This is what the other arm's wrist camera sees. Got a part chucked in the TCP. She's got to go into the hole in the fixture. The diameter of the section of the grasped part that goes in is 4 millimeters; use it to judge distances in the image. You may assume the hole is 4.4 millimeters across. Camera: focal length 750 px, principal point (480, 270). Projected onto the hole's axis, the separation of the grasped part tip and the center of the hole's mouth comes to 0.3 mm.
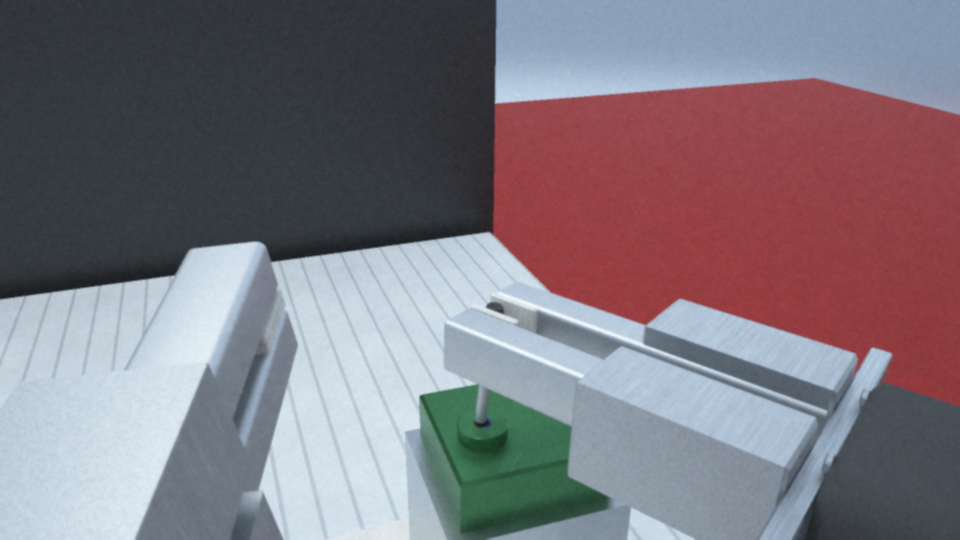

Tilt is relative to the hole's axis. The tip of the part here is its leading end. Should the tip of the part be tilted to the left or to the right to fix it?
The tip should be tilted to the right.
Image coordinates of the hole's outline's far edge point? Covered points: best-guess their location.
(482, 418)
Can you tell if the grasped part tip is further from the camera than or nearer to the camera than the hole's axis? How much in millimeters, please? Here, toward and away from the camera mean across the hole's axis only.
0.4 mm further
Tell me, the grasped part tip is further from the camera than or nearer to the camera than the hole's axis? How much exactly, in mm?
0.4 mm further
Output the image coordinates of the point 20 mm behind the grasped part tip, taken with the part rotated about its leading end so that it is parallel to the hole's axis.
(480, 372)
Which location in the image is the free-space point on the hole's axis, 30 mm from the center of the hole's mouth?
(483, 347)
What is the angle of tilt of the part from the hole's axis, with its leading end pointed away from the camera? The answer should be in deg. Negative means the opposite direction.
0
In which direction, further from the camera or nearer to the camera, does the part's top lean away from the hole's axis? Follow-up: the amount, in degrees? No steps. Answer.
0°
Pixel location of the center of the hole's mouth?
(482, 422)
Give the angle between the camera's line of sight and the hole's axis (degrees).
53
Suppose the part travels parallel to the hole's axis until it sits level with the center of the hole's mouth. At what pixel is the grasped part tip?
(480, 421)
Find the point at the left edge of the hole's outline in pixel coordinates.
(476, 422)
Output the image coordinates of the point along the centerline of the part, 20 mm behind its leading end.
(486, 372)
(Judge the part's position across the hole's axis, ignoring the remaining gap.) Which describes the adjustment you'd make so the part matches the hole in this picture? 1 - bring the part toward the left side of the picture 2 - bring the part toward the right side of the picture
2
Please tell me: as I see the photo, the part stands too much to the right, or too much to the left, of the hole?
Too much to the left
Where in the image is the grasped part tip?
(480, 421)
